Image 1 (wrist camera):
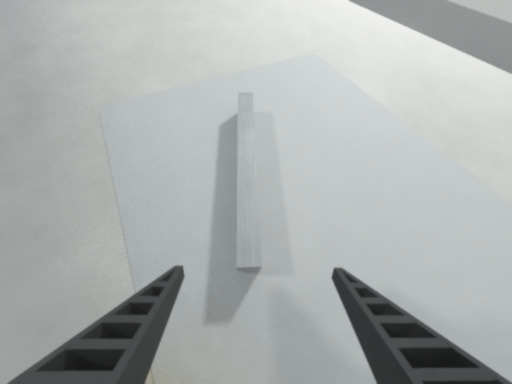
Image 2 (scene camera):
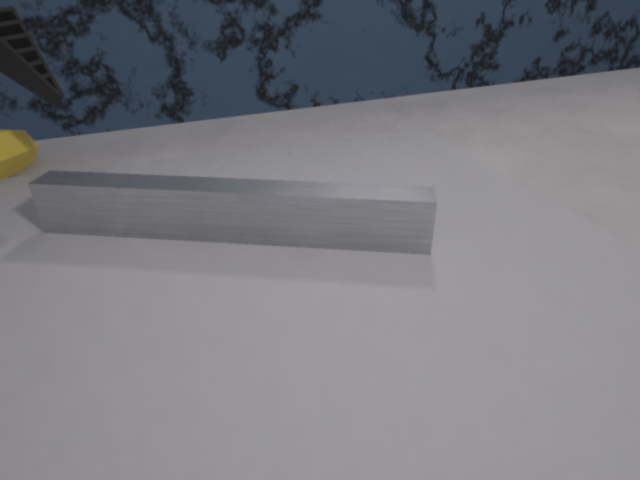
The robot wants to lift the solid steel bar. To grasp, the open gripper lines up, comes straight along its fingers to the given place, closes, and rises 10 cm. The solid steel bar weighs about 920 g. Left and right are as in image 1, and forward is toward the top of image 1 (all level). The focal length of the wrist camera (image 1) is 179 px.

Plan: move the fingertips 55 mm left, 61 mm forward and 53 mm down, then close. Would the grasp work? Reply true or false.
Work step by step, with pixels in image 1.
Open fingertips: (155, 207) and (242, 209)
Their height above the table: 8 mm
Way in: a finger hits the solid steel bar at (244, 235).
Answer: false
